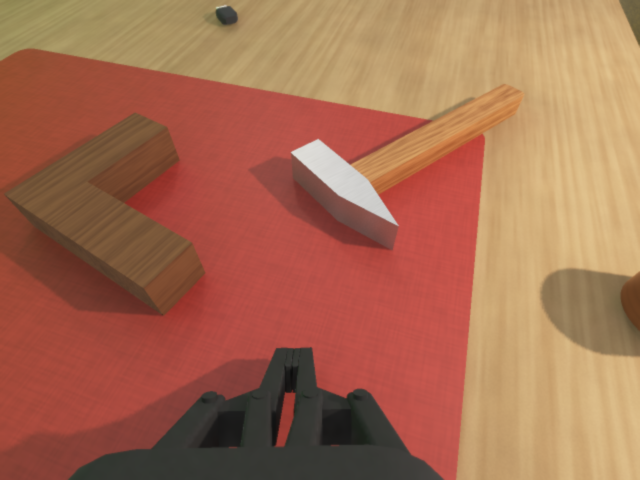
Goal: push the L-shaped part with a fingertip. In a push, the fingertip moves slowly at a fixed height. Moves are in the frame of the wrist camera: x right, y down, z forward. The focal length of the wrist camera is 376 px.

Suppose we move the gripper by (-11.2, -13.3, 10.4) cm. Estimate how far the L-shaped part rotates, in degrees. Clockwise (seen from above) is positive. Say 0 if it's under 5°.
-51

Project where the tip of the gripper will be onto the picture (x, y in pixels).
(144, 121)

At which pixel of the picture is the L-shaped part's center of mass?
(111, 205)

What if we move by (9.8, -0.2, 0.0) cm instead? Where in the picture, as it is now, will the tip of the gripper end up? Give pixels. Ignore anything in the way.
(526, 354)
